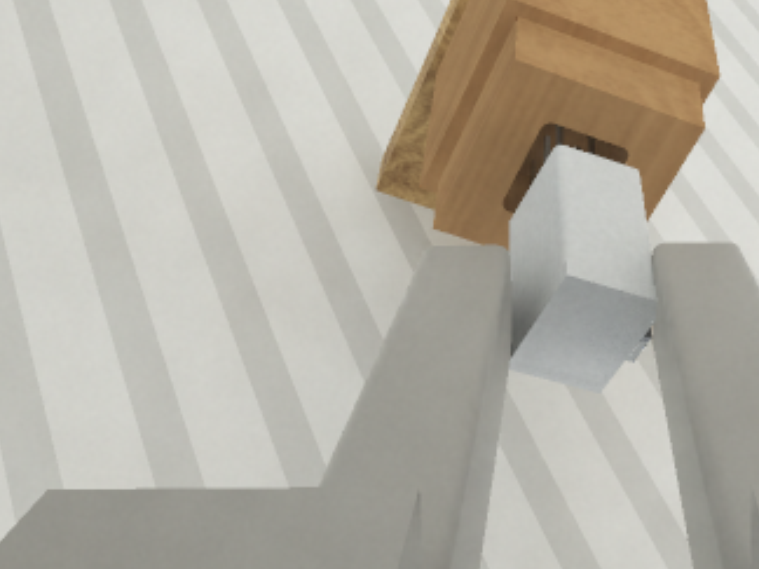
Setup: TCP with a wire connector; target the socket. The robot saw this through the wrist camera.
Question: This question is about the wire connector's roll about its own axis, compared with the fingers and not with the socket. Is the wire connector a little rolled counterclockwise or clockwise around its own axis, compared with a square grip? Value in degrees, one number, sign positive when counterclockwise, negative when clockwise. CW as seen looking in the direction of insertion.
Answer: -26
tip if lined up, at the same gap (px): (564, 214)
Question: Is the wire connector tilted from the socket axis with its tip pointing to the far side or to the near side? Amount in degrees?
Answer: near side, 4°
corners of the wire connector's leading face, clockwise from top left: (556, 141), (642, 169), (588, 249), (506, 224)
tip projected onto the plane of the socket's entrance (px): (573, 163)
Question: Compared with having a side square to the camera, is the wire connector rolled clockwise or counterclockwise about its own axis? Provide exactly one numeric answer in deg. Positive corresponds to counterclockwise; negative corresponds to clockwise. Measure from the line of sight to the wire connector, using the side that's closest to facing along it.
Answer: -29
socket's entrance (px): (564, 180)
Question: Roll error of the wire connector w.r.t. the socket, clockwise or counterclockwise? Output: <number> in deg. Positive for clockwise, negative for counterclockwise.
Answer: 2
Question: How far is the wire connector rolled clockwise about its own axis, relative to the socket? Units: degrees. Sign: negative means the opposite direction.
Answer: 2
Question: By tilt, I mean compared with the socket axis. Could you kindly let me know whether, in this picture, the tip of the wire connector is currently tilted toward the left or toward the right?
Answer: The tip is tilted toward the left.
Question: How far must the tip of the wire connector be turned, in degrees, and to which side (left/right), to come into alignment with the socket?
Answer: 3 degrees, right
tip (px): (573, 197)
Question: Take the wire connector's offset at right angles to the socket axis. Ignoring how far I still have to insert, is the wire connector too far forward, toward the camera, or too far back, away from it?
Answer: It's too far forward.
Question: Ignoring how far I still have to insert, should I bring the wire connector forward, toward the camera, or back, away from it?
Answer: I should bring it back.
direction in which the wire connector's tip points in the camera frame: [-0.03, -0.66, 0.75]
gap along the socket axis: 6.6 mm
